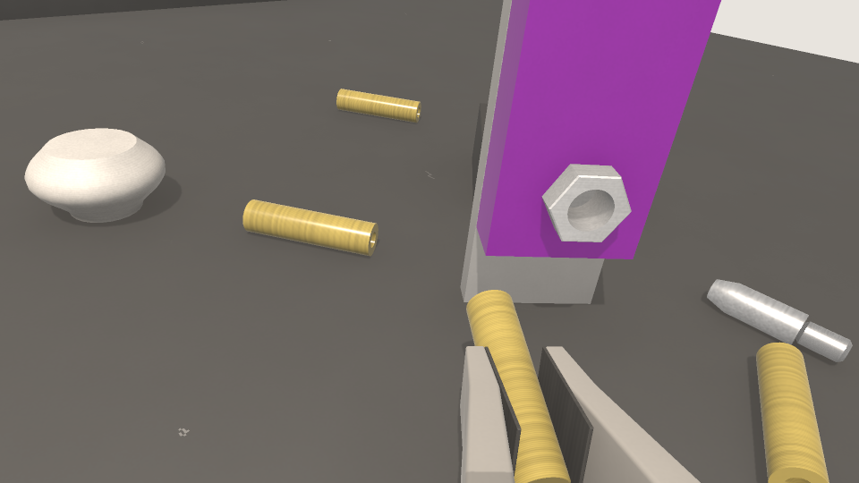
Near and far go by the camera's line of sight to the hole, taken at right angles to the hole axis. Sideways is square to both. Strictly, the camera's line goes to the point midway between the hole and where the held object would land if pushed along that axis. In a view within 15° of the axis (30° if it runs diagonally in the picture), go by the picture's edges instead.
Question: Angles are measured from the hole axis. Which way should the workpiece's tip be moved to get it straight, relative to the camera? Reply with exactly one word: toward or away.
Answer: away

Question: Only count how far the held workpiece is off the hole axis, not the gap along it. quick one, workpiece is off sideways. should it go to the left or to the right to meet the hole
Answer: to the right

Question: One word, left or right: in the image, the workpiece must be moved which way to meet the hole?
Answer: right

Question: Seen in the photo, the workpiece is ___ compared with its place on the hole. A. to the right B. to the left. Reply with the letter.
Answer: B

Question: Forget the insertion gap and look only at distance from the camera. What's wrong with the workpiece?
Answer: Too far from the camera.

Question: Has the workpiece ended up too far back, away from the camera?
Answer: Yes

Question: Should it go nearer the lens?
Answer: Yes
